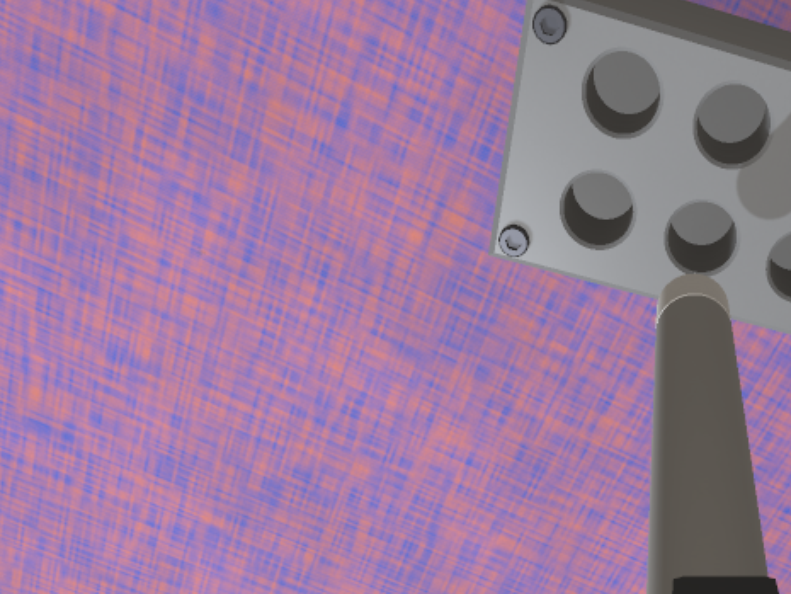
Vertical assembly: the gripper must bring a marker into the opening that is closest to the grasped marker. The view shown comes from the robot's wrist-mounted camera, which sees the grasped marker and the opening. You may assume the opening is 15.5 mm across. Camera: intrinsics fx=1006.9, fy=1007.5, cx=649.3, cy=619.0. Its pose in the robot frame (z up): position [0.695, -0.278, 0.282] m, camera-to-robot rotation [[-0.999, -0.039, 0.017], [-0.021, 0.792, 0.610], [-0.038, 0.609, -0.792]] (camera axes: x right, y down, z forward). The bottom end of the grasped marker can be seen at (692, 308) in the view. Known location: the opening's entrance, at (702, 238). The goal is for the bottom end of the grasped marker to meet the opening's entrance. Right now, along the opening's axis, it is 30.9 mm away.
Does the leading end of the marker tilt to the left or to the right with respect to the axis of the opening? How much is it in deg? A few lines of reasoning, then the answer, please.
Leading end at (692, 308)
50 mm back along its center line: (698, 409)
If it were straight, that would be at (691, 420)
The difference has a component of 6.7 px to the right
At about 6.14 px/mm, that's 6.7 / 6.14 = 1.1 mm
Its back end leans asin(1.1 / 50) = 1° that way, so its leading end points to the left
Answer: 1 degree left

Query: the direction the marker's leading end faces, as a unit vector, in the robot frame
[0.02, 0.04, -1.00]

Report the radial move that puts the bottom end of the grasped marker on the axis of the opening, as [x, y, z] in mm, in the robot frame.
[-1.8, -4.5, 0.0]

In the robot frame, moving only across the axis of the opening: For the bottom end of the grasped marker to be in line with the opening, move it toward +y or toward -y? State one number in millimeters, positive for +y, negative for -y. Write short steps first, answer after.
Move to the right ≈ 2.1 mm, along [-1.00, -0.05, 0.00]
Move away from the viewer ≈ -4.4 mm, along [-0.05, 1.00, 0.00]
y: 2.1 × -0.05 + -4.4 × 1.0 = -4.5 mm
Answer: -4.5

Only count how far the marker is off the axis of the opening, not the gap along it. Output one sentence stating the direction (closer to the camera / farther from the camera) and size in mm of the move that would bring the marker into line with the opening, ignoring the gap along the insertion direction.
Move it 4.4 mm closer to the camera.

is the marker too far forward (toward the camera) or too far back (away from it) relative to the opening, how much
too far back, 4.4 mm

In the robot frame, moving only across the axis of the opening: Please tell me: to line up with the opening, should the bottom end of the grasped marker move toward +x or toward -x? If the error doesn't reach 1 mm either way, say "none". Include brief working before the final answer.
Move to the right ≈ 2.1 mm, along [-1.00, -0.05, 0.00]
Move away from the viewer ≈ -4.4 mm, along [-0.05, 1.00, 0.00]
x: 2.1 × -1.0 + -4.4 × -0.05 = -1.9 mm
Answer: -x

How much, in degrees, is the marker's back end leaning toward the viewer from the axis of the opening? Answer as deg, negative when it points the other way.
2
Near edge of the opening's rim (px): (702, 202)
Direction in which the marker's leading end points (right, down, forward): [0.02, -0.58, 0.82]
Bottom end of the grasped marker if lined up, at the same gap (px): (702, 286)
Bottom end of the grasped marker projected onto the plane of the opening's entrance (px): (693, 259)
